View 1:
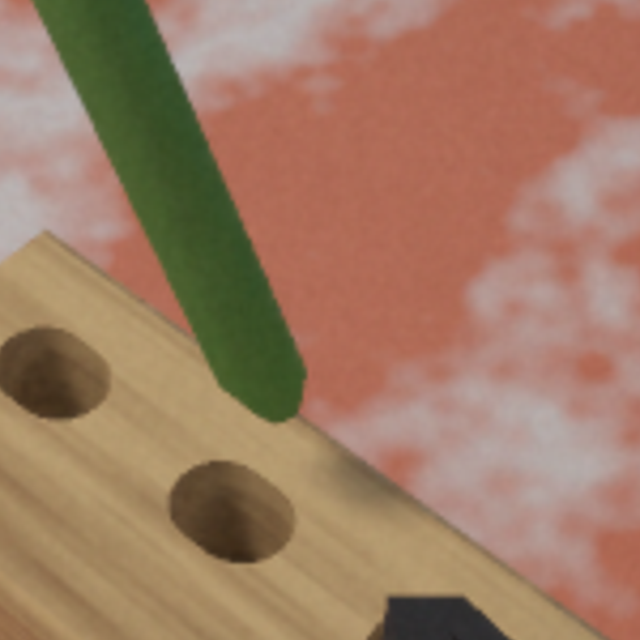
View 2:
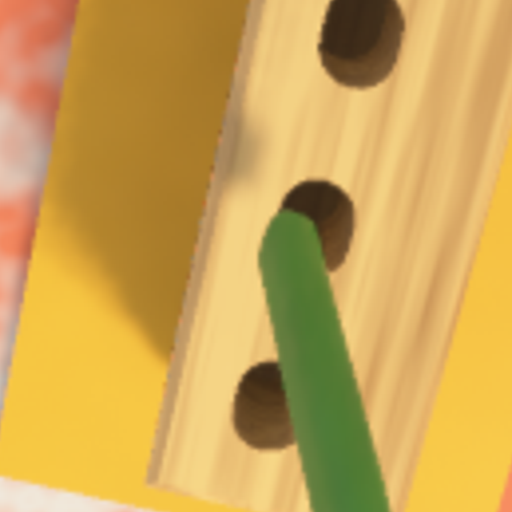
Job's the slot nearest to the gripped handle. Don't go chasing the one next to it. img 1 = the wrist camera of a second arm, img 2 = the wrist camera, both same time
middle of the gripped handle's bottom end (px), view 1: (274, 403)
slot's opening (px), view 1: (231, 511)
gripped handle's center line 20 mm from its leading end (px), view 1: (200, 242)
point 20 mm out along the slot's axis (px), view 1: (231, 368)
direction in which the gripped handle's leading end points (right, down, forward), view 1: [0.35, 0.61, 0.71]
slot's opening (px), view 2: (314, 228)
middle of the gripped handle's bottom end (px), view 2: (283, 231)
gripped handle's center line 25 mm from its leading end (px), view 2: (310, 343)
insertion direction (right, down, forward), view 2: [-0.09, -0.41, 0.91]
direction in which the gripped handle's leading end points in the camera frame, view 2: [-0.18, -0.65, 0.74]
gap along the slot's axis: 13 mm
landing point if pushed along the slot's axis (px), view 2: (282, 211)
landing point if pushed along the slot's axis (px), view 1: (272, 490)

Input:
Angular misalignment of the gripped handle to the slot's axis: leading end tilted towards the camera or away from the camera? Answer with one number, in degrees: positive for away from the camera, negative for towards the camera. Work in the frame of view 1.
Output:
-3

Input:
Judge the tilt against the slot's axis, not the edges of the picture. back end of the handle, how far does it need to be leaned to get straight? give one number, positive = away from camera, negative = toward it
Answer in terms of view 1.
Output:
-3°

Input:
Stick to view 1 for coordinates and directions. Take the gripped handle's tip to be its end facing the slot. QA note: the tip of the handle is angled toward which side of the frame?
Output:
Right

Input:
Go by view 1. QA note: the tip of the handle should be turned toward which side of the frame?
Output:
Left

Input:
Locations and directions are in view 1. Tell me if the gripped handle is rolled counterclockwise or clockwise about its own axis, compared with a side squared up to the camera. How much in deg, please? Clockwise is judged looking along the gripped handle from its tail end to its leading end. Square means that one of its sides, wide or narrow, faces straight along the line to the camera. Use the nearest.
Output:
28° counterclockwise

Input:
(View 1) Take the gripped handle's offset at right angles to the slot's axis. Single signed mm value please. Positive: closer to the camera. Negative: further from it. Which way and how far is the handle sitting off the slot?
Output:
-2

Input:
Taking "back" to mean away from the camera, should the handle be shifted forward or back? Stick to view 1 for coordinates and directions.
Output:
forward
